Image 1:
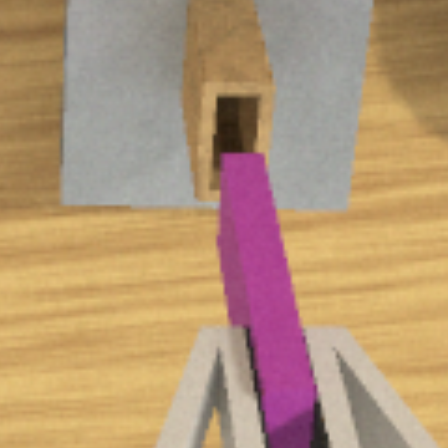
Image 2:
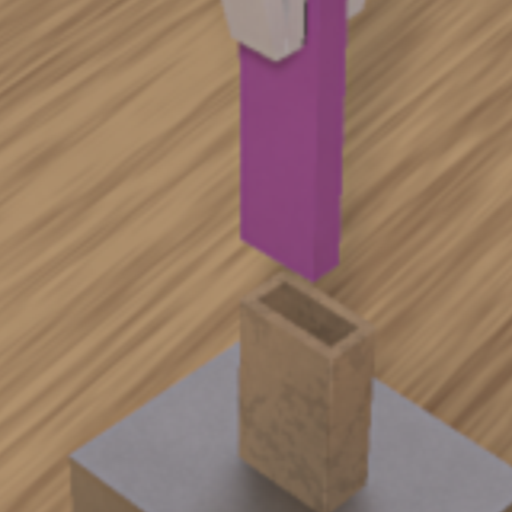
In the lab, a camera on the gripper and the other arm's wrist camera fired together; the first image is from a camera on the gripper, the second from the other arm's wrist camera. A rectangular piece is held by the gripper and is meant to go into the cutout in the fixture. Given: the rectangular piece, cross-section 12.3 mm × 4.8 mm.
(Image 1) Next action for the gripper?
Move the rectangular piece 0.6 mm to the right and 3.3 mm toward the viewer. Then slide it straight in.
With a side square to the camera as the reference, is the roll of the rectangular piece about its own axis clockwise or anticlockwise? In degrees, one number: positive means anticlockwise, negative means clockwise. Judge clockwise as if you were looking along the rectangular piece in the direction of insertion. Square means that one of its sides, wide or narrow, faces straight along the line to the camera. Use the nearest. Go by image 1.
-12
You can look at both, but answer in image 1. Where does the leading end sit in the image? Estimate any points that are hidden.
(239, 199)
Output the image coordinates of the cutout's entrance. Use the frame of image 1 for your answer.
(234, 143)
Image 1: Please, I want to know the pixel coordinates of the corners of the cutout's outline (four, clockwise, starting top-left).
(216, 95), (260, 96), (252, 190), (209, 189)
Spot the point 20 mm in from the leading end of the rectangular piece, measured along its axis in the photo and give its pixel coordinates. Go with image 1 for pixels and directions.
(256, 289)
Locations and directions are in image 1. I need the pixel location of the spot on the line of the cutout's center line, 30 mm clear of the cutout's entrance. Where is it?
(259, 269)
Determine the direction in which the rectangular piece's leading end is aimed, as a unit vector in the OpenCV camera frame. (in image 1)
[0.00, -0.51, 0.86]
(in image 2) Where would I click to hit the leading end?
(289, 251)
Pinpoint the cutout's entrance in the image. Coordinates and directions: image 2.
(307, 313)
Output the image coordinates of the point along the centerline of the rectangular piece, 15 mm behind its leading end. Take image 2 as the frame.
(290, 154)
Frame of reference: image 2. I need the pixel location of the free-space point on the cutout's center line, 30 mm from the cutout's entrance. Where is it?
(314, 119)
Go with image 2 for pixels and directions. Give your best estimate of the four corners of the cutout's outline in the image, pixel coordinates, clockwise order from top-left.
(256, 299), (285, 280), (359, 327), (330, 347)
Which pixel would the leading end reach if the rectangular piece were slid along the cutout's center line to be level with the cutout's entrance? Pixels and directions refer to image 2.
(287, 301)
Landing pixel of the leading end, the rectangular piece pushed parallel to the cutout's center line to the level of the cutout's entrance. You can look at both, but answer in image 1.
(233, 168)
